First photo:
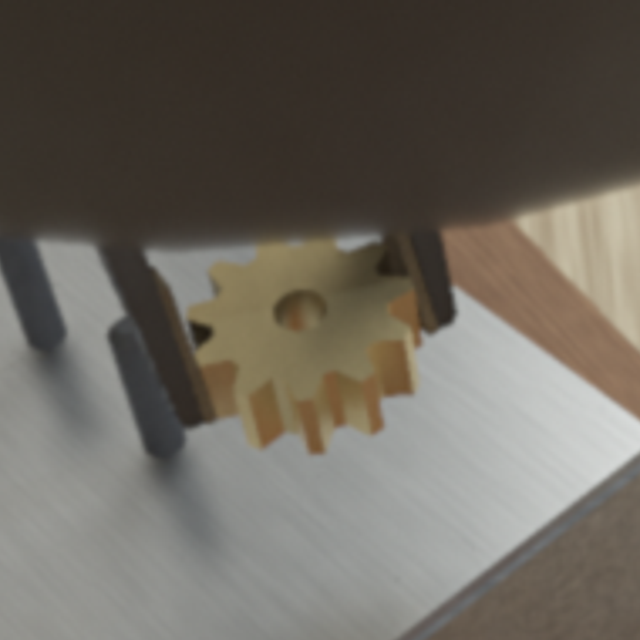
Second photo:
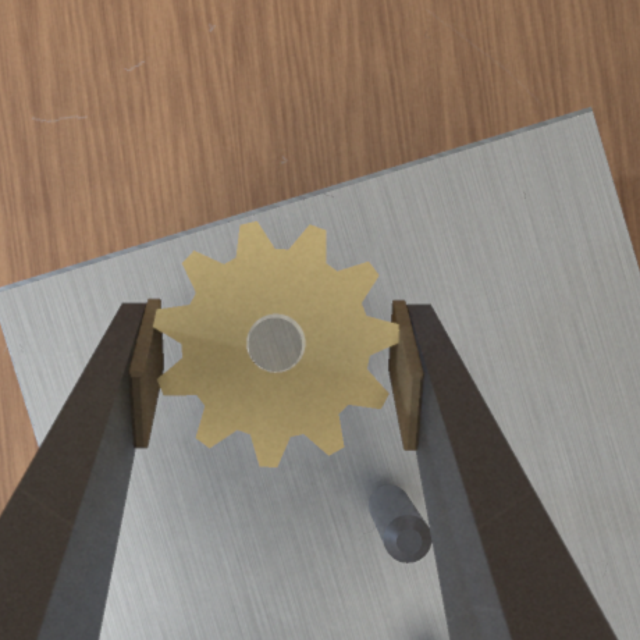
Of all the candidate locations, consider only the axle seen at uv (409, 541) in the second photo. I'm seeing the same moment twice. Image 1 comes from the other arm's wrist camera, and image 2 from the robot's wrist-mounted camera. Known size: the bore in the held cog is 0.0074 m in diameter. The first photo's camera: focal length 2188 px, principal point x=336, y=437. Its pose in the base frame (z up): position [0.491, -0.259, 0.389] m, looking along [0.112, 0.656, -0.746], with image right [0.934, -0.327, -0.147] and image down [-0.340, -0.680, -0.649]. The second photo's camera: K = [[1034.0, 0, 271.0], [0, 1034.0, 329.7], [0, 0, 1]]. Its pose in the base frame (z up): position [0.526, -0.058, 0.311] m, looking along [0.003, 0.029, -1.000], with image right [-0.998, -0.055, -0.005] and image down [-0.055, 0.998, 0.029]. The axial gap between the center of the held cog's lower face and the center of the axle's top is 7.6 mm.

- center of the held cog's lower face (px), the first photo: x=312, y=366
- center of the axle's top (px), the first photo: x=127, y=324
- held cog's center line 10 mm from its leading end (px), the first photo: x=301, y=319
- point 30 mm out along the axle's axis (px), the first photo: x=80, y=175
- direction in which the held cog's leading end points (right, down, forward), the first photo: [0.13, 0.61, 0.78]
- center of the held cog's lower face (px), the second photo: x=275, y=344
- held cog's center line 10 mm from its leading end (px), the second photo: x=275, y=343
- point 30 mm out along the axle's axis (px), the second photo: x=442, y=601
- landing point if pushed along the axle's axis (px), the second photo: x=275, y=342
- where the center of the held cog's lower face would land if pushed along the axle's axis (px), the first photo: x=320, y=402
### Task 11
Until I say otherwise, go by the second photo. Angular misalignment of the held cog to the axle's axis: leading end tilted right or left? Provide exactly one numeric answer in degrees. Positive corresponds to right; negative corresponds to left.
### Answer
-1
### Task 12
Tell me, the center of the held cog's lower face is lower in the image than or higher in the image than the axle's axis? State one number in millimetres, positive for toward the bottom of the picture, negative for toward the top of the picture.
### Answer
-29.1
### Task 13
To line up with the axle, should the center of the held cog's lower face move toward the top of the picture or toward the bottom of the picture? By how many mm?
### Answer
down, 29.1 mm
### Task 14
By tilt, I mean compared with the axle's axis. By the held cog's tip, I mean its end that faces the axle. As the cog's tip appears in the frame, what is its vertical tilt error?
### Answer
Tip tilted down
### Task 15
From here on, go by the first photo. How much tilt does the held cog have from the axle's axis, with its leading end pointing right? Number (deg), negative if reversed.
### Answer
0
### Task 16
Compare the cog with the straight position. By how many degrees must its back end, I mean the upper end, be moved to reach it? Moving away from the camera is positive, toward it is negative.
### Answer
+3°
